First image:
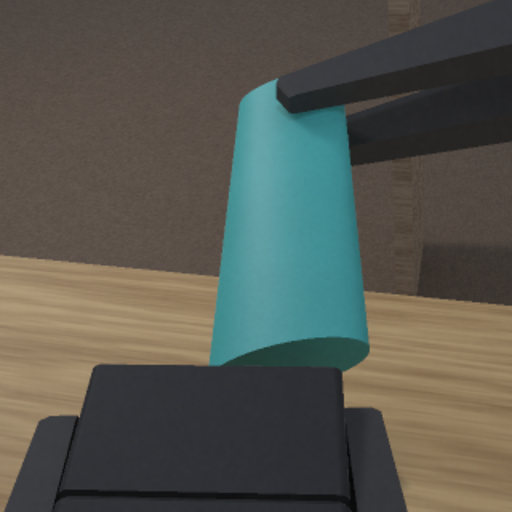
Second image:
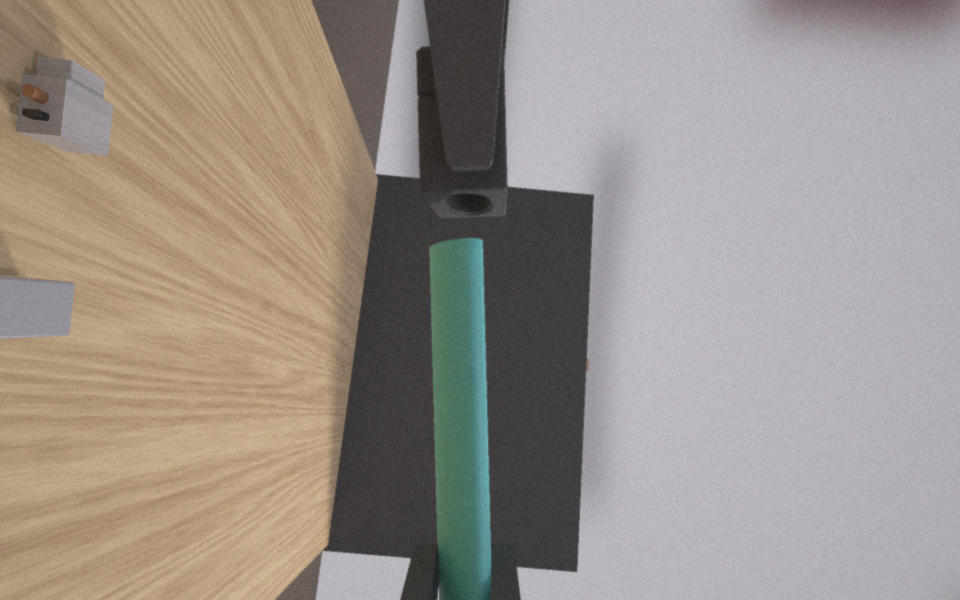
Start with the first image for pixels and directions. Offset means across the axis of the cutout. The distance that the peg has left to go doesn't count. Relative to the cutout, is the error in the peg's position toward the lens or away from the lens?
Away from the lens
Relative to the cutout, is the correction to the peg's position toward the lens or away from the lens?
Toward the lens
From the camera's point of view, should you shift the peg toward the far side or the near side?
The near side
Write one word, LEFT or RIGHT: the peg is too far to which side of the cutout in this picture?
RIGHT
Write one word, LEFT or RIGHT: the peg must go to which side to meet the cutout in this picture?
LEFT
